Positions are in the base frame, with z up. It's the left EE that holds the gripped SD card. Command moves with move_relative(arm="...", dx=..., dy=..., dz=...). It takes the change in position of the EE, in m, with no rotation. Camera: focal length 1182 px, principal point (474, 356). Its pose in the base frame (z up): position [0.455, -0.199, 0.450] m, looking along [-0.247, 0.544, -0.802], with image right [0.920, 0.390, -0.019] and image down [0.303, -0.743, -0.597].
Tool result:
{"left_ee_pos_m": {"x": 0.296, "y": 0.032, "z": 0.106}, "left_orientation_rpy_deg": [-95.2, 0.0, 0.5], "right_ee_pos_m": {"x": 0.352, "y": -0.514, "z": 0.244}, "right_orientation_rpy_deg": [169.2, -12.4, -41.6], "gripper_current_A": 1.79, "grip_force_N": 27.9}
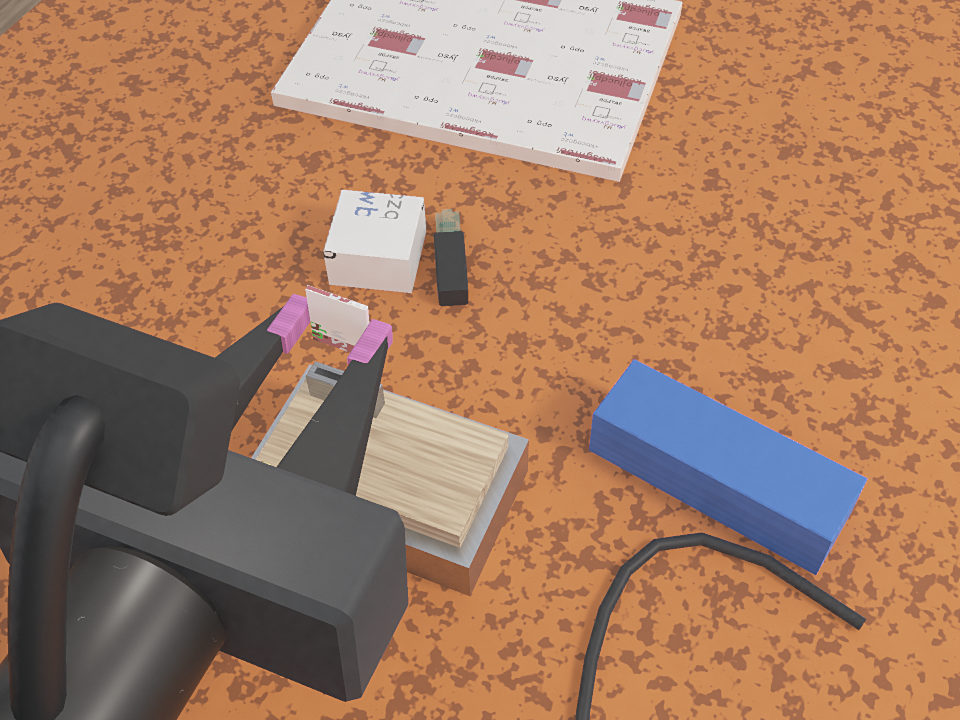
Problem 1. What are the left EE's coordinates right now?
{"x": 0.296, "y": 0.032, "z": 0.106}
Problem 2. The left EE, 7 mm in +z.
move_relative(arm="left", dx=0.000, dy=0.000, dz=0.007)
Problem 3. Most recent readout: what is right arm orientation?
[169.2, -12.4, -41.6]
